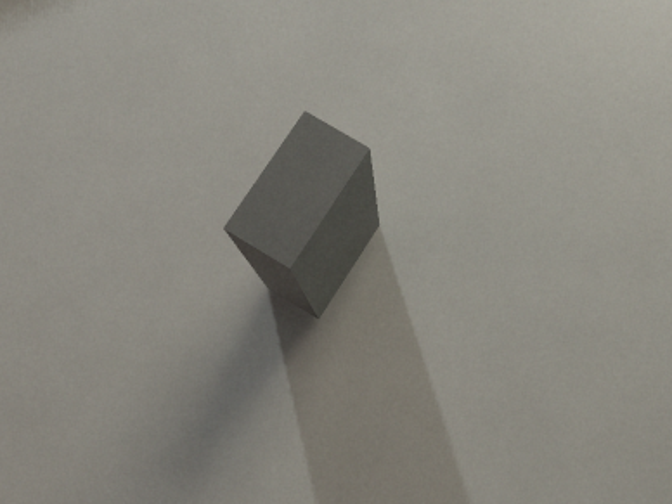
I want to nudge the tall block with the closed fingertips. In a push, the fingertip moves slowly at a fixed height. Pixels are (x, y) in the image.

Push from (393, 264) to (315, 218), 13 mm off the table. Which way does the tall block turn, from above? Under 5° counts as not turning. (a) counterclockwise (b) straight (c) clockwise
a
